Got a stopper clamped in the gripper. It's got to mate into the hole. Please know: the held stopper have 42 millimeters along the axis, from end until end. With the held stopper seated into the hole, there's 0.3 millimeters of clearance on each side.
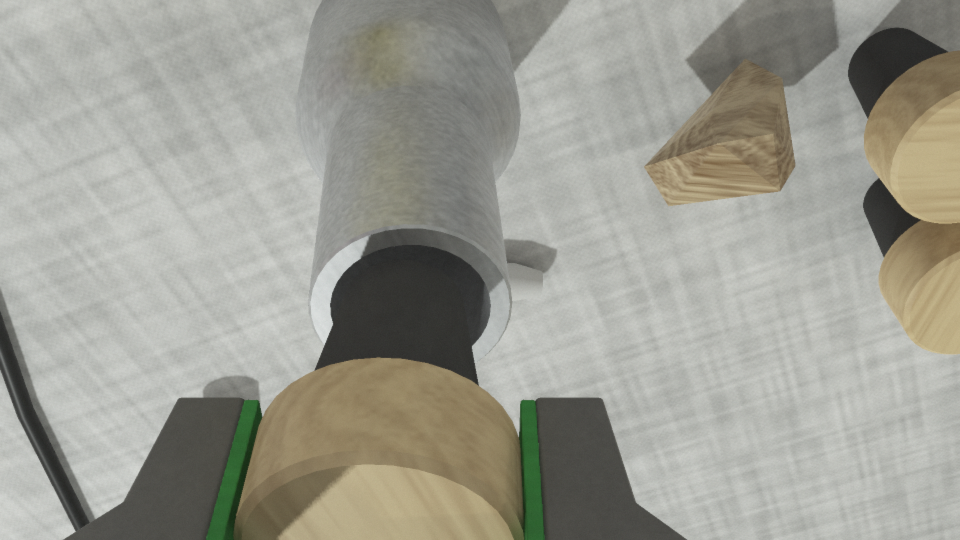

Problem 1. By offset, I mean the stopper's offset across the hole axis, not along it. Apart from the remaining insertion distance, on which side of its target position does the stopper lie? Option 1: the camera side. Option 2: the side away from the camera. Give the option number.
1

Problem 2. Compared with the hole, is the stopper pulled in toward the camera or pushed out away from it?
Pulled in

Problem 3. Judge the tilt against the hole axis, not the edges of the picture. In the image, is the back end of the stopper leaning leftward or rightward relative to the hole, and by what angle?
Leftward, 4°

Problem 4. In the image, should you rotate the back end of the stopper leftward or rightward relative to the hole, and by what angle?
Rightward, 4°

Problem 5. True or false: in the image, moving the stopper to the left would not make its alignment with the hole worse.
False

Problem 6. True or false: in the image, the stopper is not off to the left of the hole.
False

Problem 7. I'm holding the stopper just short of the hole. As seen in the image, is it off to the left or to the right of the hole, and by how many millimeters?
To the left, 1 mm
